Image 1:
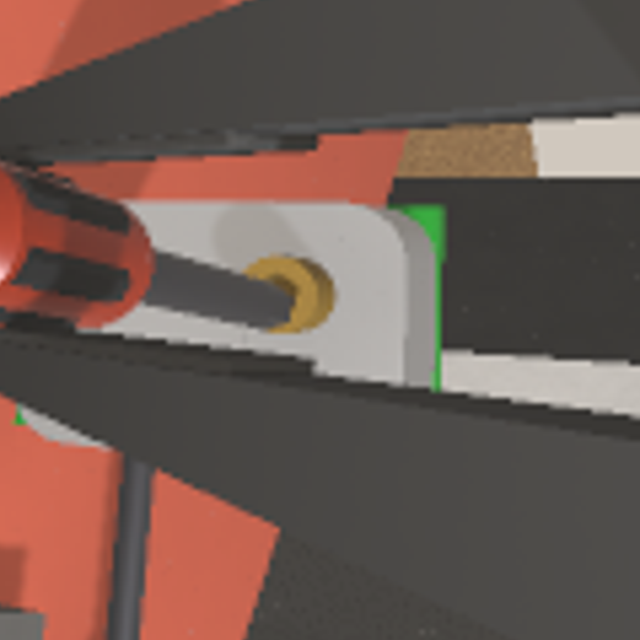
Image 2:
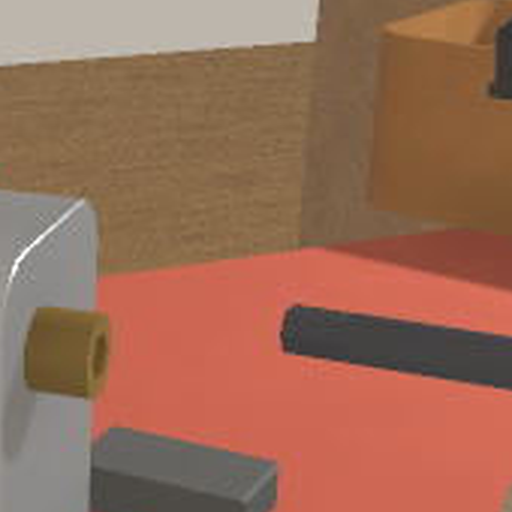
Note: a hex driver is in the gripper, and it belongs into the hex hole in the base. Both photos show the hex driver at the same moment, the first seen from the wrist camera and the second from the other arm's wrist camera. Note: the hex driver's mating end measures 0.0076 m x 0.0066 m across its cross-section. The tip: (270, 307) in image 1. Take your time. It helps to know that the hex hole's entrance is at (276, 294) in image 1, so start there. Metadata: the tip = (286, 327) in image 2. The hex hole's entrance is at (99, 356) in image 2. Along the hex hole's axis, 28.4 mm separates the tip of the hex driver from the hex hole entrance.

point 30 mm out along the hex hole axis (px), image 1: (213, 295)
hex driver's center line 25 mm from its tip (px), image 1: (213, 292)
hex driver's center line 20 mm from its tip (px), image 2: (420, 349)
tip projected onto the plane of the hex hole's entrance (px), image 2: (103, 304)
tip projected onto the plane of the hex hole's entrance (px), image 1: (326, 305)

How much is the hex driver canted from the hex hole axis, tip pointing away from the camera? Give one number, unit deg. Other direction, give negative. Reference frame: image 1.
1

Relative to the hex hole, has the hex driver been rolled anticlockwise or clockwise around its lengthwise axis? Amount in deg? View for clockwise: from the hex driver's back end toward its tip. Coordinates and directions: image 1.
Can't tell exactly from this view: somewhere between 21 deg clockwise and 8 deg anticlockwise. A closer look or another angle would help.

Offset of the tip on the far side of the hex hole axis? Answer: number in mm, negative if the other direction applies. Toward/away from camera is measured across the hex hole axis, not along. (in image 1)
-8.0

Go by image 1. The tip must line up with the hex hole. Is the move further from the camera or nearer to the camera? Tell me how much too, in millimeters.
8.0 mm further

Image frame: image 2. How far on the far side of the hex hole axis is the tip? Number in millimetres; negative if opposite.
-1.7
